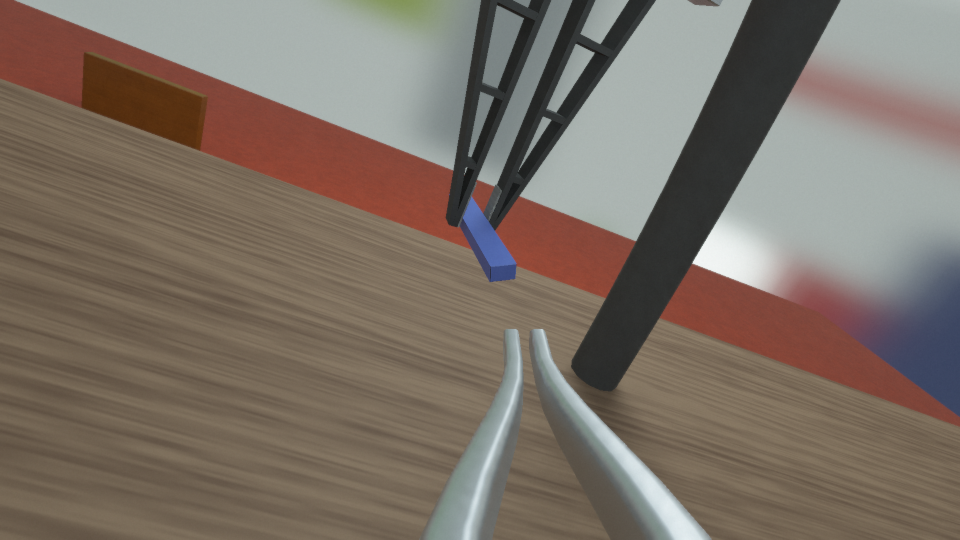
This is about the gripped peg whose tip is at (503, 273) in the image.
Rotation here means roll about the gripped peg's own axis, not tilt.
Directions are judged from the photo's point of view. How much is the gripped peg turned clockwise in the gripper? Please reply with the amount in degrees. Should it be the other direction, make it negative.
-20.8
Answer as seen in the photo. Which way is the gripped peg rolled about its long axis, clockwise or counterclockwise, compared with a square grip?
counterclockwise
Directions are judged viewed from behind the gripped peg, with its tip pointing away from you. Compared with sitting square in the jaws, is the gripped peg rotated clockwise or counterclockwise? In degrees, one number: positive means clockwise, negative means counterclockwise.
20.8
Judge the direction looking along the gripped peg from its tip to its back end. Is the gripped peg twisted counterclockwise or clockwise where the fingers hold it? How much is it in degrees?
counterclockwise, 20.8°
